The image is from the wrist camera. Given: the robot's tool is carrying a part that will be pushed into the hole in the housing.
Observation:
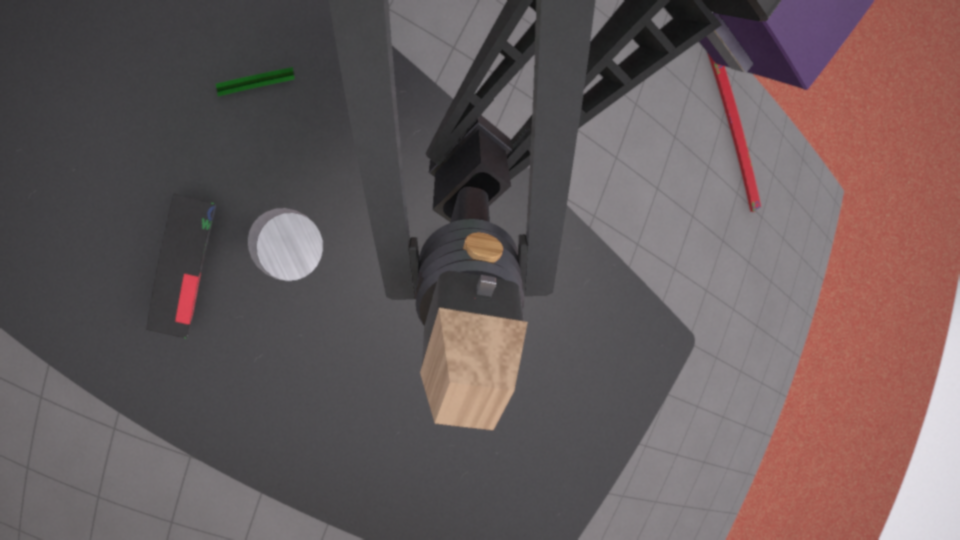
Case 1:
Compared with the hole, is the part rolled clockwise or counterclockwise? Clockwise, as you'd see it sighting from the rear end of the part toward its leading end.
counterclockwise
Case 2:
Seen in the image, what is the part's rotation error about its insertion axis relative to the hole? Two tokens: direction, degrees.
anticlockwise 28
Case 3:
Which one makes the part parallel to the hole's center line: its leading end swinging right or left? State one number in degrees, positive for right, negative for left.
0
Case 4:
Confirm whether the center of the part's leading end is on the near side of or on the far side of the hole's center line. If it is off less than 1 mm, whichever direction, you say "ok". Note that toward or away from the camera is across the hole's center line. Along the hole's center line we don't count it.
near side
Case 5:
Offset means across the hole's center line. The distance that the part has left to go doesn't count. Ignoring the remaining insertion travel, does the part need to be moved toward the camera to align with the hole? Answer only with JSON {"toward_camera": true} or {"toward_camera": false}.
{"toward_camera": false}
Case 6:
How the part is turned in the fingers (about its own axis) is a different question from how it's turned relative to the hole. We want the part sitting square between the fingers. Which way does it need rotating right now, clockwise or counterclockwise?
It needs rotating counterclockwise, by 15°.
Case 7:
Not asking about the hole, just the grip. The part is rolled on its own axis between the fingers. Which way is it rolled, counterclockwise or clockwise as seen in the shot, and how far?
Clockwise, 15°
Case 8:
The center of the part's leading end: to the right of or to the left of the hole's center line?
left
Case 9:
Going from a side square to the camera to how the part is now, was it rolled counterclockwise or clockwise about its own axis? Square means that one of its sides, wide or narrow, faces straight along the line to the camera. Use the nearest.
clockwise
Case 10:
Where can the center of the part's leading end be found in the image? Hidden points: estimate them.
(467, 213)
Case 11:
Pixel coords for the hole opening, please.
(471, 198)
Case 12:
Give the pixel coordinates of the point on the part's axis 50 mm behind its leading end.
(471, 352)
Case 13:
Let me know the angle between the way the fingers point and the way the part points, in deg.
90°
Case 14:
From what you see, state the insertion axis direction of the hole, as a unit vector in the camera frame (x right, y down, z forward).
[-0.03, -0.66, 0.75]
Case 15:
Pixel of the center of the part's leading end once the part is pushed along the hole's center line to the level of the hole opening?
(466, 192)
